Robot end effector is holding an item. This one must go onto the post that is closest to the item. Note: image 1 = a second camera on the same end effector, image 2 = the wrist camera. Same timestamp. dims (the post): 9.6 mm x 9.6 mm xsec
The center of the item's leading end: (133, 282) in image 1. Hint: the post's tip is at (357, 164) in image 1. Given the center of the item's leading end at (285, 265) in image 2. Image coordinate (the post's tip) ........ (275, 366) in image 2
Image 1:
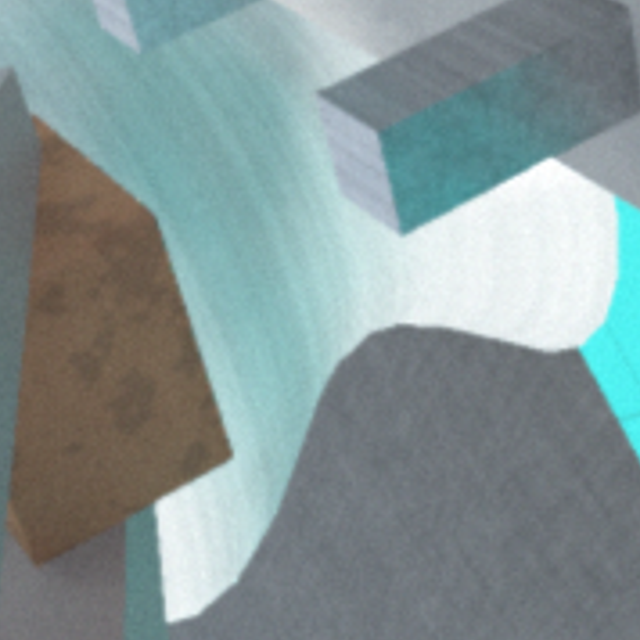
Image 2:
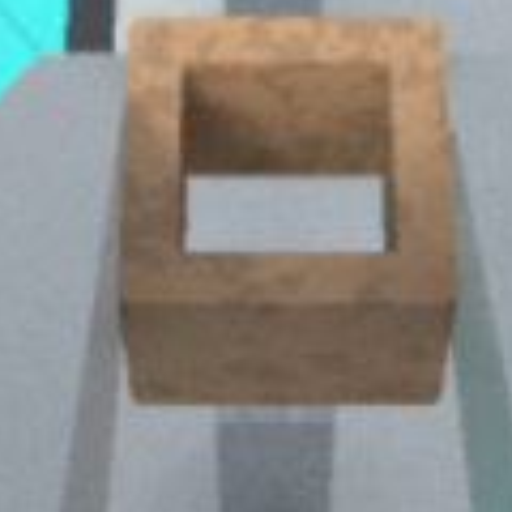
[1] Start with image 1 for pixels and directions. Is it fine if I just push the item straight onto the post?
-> Yes. It's lined up and straight, so guide it straight on.
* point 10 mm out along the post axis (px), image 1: (249, 219)
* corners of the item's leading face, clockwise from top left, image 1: (30, 107), (156, 212), (238, 463), (113, 339)
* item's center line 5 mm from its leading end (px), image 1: (73, 313)
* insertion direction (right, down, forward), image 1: [0.83, -0.45, 0.33]
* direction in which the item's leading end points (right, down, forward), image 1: [0.83, -0.45, 0.33]
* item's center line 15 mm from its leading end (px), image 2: (286, 162)
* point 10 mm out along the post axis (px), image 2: (275, 310)
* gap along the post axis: 20.8 mm
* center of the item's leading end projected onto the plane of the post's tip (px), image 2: (283, 385)
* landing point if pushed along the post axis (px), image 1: (366, 165)
